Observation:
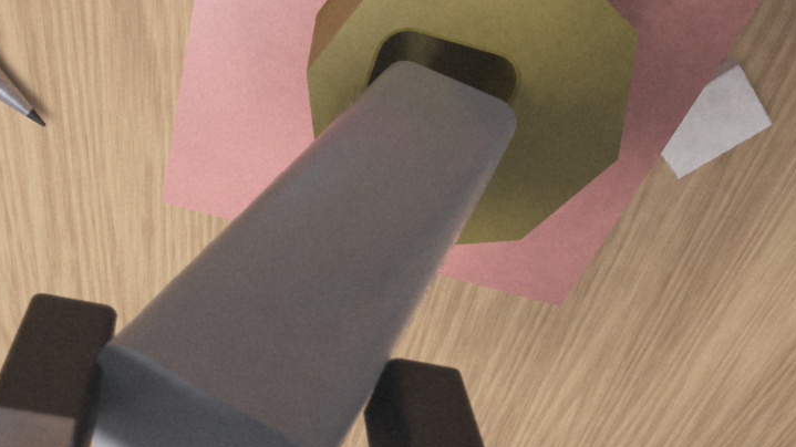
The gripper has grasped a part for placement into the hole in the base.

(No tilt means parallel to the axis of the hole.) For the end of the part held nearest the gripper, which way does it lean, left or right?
left
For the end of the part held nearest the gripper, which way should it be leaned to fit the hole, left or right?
right
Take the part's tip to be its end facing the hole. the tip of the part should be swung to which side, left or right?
left
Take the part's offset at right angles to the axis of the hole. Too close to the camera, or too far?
Too far.
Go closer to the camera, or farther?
Closer.
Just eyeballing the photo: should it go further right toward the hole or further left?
It should go further right.
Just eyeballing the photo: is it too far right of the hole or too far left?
It's too far left.
